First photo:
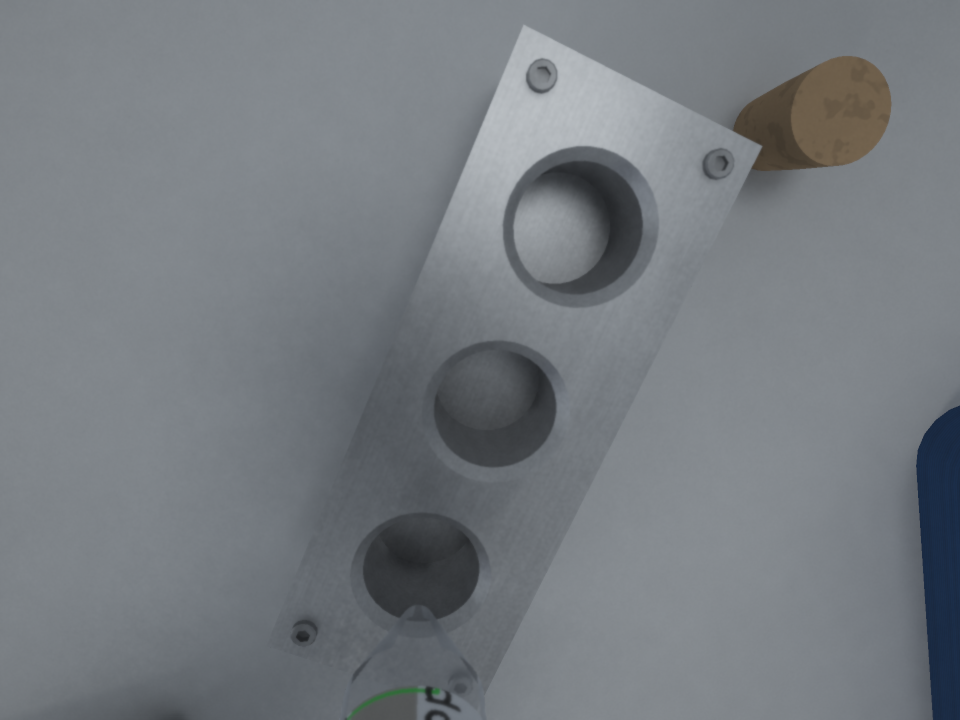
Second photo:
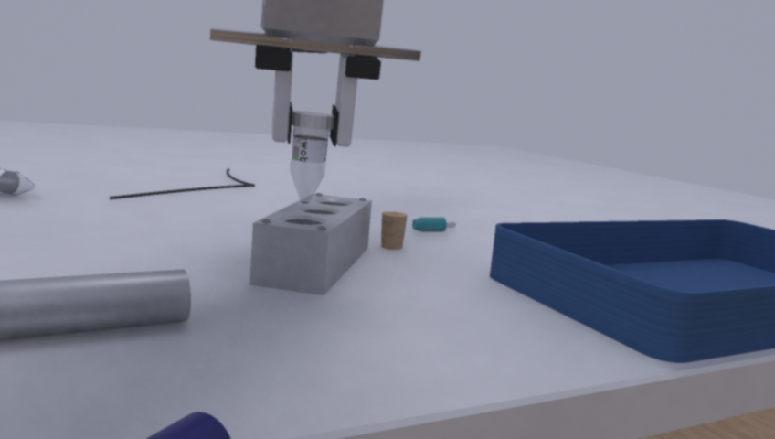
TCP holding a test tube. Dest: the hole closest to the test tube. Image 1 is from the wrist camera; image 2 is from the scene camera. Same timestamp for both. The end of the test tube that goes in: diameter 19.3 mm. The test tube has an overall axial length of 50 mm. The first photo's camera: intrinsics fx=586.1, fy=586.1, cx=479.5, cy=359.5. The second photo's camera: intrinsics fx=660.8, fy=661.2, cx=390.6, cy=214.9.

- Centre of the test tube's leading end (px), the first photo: (417, 617)
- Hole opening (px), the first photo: (421, 576)
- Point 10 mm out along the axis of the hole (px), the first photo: (418, 611)
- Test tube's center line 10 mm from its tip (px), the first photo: (415, 662)
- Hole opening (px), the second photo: (303, 219)
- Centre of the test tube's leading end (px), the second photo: (304, 202)
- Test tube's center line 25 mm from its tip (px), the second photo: (308, 158)
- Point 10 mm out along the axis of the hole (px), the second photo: (304, 202)
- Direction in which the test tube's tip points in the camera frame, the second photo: [-0.11, 0.97, 0.22]
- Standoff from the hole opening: 10 mm
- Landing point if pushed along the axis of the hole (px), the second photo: (303, 220)
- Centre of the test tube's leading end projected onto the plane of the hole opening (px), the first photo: (420, 581)
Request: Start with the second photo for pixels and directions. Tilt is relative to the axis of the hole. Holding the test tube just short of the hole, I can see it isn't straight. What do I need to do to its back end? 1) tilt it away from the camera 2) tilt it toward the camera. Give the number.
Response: 1
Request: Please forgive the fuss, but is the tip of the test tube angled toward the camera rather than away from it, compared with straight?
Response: No
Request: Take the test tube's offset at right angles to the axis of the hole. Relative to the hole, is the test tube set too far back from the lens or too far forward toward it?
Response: Too far forward toward the lens, 1 mm.
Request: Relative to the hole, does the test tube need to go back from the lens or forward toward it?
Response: Back from the lens, 1 mm.
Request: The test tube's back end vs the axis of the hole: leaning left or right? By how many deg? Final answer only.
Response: 1° right
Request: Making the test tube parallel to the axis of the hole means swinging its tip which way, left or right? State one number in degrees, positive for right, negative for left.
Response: 1
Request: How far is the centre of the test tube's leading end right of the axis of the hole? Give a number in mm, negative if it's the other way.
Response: 0
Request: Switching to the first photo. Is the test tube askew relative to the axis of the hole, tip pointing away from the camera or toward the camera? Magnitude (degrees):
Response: 2° toward
